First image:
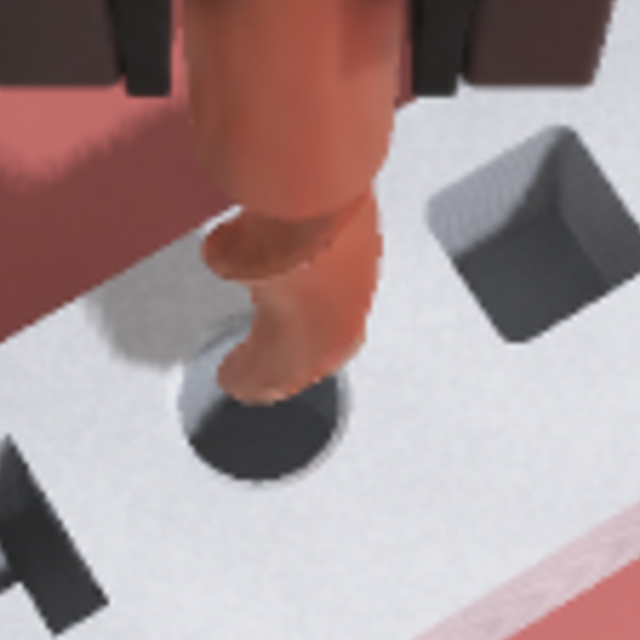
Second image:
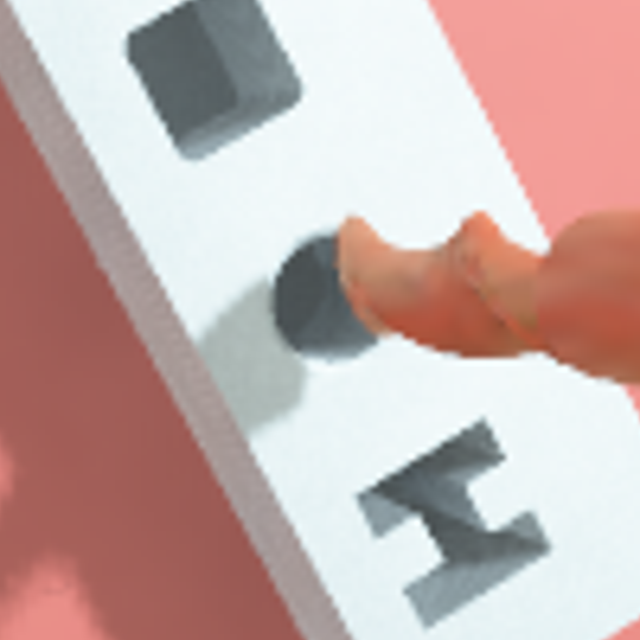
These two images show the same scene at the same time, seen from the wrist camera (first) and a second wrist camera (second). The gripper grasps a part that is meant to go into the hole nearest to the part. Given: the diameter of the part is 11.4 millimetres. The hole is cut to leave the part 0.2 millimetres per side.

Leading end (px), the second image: (368, 276)
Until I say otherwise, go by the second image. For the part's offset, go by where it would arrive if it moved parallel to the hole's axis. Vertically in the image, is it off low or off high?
High
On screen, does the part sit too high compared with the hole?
Yes
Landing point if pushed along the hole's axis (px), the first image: (296, 391)
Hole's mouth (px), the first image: (258, 399)
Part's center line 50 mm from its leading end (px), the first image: (291, 115)
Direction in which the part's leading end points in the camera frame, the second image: [-0.22, 0.00, 0.98]
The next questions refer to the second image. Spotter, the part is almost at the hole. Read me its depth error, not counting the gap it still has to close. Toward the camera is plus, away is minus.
+1.0 mm
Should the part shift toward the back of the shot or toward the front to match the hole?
Toward the back
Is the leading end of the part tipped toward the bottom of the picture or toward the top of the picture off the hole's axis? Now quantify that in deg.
Down, 2°
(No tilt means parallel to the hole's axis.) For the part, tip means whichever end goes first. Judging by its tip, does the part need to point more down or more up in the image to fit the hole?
up
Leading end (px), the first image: (291, 354)
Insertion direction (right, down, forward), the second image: [-0.22, -0.04, 0.98]
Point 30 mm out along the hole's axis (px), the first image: (237, 282)
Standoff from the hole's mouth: 10.2 mm
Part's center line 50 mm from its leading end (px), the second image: (622, 295)
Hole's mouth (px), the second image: (336, 300)
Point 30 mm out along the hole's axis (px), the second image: (458, 327)
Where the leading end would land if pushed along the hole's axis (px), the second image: (331, 269)
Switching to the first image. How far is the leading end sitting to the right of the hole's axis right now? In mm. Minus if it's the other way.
2.8
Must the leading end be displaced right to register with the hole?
No
